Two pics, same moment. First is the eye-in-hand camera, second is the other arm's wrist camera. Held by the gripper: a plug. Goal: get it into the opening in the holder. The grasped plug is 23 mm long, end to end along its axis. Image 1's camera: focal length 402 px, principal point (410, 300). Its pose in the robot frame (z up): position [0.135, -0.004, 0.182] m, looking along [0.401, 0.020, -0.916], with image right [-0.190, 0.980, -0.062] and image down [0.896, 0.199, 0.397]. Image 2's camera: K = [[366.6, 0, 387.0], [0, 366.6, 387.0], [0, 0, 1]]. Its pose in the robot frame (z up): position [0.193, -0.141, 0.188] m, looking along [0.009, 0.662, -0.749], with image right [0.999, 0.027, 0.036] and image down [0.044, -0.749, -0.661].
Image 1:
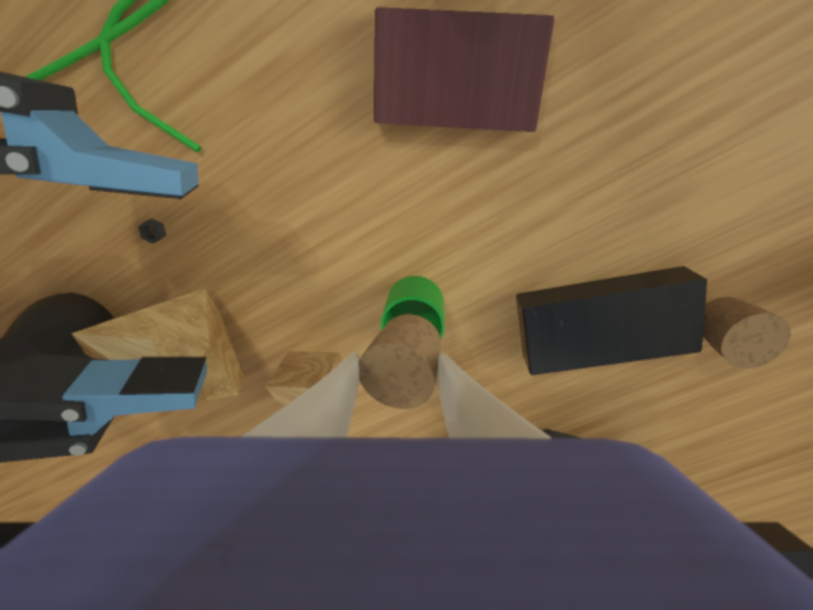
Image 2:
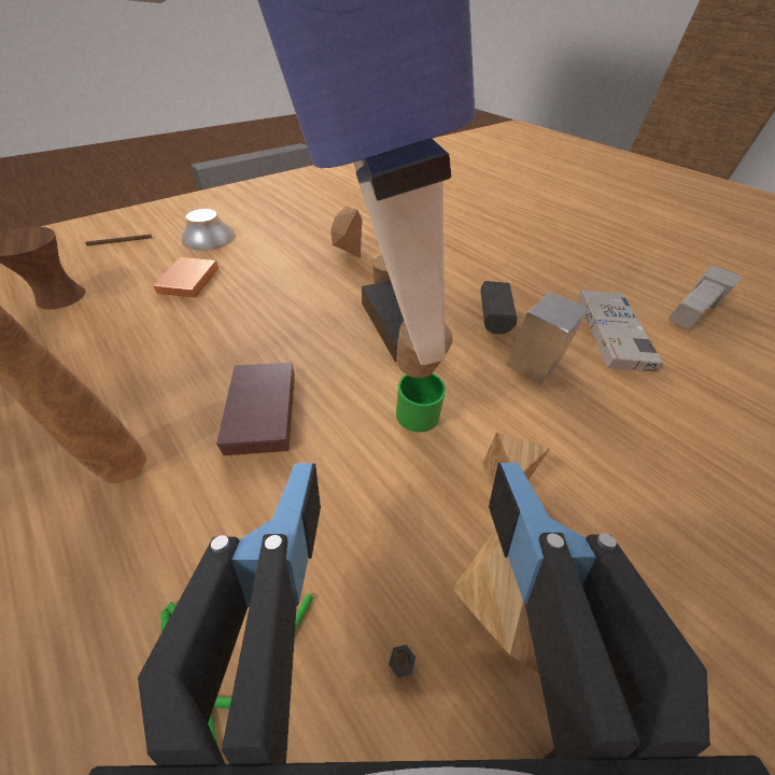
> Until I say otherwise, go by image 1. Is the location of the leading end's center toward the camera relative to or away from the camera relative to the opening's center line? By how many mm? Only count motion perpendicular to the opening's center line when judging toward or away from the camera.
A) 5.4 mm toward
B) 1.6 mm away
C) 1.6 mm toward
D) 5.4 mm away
A

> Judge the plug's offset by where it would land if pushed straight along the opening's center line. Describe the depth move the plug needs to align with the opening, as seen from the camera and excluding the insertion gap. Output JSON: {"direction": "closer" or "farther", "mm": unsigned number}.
{"direction": "farther", "mm": 5.4}

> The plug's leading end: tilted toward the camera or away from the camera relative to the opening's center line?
Toward

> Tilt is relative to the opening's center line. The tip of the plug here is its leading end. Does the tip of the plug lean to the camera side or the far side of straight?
It leans to the camera side, by 6°.

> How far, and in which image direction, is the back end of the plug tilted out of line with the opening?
10° to the left

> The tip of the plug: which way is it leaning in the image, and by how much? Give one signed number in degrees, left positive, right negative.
-10°

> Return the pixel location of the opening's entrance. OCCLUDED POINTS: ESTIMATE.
(412, 326)

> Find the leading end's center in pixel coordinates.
(412, 340)

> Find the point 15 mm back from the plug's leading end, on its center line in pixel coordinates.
(401, 363)

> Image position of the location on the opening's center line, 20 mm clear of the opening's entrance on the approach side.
(409, 350)

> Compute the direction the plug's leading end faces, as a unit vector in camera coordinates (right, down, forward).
[0.25, -0.46, 0.85]

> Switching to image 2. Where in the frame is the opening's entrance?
(421, 387)

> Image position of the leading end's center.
(416, 360)

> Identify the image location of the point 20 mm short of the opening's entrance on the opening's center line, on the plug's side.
(425, 363)

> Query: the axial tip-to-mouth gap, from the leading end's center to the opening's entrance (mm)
21.5 mm

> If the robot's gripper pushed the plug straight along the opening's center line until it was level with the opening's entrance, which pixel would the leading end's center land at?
(412, 386)

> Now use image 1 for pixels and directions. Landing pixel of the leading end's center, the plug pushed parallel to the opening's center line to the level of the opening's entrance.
(415, 315)
